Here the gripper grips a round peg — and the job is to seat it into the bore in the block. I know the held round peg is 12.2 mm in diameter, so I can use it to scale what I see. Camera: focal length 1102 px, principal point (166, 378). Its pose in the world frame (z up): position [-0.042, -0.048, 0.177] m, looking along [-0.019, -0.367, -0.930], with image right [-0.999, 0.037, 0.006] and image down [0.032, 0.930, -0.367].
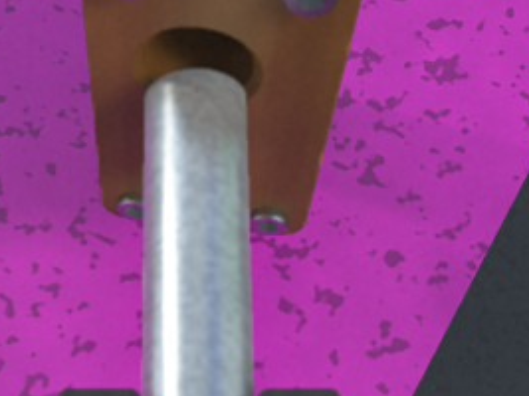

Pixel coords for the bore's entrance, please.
(196, 71)

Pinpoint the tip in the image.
(195, 95)

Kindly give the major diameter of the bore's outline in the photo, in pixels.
113 px

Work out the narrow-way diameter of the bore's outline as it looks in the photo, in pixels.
71 px

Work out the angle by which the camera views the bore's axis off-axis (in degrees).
53°

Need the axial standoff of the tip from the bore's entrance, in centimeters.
0.08 cm

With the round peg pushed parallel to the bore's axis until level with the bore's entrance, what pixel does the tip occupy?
(196, 90)

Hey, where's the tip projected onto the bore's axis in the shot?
(196, 76)

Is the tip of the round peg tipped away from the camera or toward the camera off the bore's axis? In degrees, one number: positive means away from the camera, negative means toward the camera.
0

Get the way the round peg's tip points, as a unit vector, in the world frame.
[-0.04, -1.00, 0.01]

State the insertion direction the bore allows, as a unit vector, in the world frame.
[-0.16, -0.99, 0.00]

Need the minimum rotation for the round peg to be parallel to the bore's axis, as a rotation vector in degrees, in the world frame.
[1, 0, -7]

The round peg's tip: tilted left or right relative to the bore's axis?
Left

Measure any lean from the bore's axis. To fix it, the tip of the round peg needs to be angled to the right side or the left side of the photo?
It needs to be angled to the right side.

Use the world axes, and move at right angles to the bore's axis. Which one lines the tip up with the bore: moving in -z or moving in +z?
+z

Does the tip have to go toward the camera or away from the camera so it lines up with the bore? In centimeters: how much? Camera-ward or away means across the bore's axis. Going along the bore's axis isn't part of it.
Toward, 0.37 cm
